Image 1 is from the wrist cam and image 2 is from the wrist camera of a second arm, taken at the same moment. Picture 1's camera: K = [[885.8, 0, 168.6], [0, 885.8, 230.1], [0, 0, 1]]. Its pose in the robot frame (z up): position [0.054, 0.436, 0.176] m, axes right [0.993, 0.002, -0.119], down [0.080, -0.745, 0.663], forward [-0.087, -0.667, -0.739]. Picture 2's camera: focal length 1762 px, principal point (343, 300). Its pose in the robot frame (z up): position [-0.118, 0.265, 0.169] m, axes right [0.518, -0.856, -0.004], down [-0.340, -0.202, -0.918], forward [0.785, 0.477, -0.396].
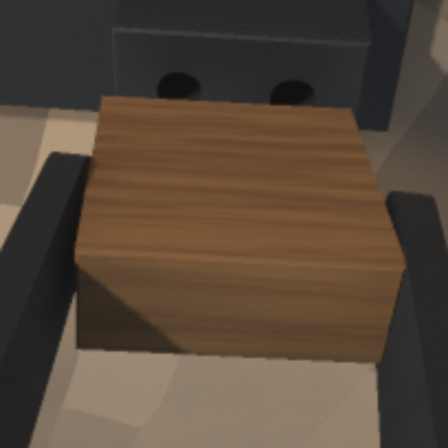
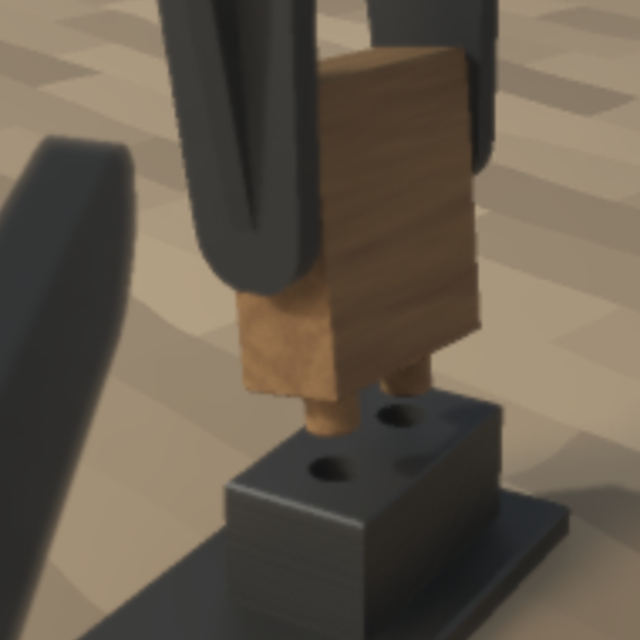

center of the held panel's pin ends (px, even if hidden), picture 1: (220, 123)
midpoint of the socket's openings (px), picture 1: (235, 95)
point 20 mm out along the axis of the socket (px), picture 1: (226, 180)
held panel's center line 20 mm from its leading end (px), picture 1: (226, 197)
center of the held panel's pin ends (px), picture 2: (371, 409)
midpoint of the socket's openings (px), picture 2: (369, 441)
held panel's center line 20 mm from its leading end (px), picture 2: (360, 250)
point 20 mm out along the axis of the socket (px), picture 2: (369, 294)
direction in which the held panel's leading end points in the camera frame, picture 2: [0.07, 0.97, 0.24]
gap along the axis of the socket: 5 mm
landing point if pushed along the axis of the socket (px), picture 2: (371, 449)
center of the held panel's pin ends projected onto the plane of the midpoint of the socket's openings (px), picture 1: (223, 102)
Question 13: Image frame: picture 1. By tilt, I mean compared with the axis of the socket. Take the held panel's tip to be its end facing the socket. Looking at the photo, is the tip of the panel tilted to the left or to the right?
To the left.
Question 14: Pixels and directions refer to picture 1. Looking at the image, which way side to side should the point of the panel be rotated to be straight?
Right
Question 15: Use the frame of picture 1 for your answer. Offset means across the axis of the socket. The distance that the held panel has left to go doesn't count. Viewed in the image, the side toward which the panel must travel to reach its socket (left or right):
Right
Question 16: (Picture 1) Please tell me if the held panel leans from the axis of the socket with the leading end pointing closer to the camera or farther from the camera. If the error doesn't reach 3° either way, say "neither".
farther
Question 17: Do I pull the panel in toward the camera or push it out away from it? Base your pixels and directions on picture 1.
Pull it in toward the camera, 1 mm.
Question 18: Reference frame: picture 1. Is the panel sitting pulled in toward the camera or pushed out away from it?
Pushed out away from the camera, 1 mm.
